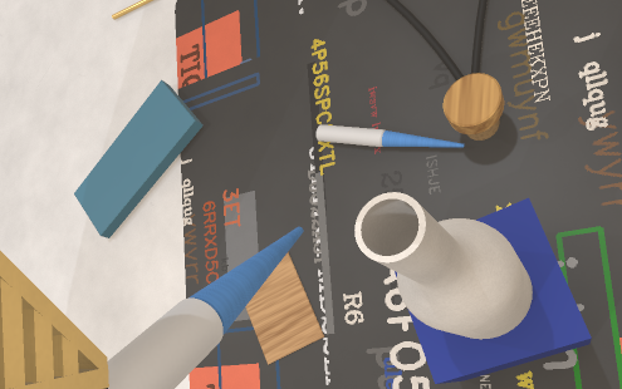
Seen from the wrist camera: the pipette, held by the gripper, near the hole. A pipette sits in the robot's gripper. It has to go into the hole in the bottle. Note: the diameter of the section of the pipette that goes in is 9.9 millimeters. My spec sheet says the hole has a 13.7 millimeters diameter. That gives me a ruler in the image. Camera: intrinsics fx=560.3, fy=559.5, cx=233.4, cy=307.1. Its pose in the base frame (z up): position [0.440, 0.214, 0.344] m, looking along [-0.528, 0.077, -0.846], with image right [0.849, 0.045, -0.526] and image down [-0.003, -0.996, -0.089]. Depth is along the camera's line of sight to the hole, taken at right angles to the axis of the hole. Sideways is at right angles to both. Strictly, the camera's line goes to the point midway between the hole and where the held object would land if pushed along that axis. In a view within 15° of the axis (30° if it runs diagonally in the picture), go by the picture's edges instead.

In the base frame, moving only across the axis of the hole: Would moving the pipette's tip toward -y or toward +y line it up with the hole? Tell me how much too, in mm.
0.3 mm -y
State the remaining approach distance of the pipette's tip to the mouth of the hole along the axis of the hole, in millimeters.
2.8 mm
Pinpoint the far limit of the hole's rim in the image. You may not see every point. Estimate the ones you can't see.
[365, 214]
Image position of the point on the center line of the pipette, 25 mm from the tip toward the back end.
[256, 270]
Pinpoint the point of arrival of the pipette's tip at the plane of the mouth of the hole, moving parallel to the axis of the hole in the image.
[304, 232]
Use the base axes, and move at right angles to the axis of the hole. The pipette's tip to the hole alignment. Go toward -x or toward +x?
+x
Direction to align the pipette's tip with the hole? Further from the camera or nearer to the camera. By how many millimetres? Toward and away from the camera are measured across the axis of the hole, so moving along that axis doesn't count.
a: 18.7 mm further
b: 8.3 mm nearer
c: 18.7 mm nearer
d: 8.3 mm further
c
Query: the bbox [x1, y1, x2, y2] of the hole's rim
[361, 198, 418, 256]
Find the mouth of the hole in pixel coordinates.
[389, 227]
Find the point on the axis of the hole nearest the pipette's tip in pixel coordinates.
[385, 224]
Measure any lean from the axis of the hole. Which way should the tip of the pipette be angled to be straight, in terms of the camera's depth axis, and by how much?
Toward the camera, 18.4°
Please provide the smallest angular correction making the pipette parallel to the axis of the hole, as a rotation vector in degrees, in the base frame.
[-32, 0, 0]
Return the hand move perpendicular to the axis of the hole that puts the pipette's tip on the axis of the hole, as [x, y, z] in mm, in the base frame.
[21.8, -0.3, 0.0]
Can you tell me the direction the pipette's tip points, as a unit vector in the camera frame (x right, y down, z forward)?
[0.47, -0.45, 0.76]
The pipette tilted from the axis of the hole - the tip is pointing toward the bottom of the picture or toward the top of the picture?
Up
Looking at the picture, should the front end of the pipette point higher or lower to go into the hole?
lower
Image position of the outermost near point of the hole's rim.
[413, 240]
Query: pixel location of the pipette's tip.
[299, 230]
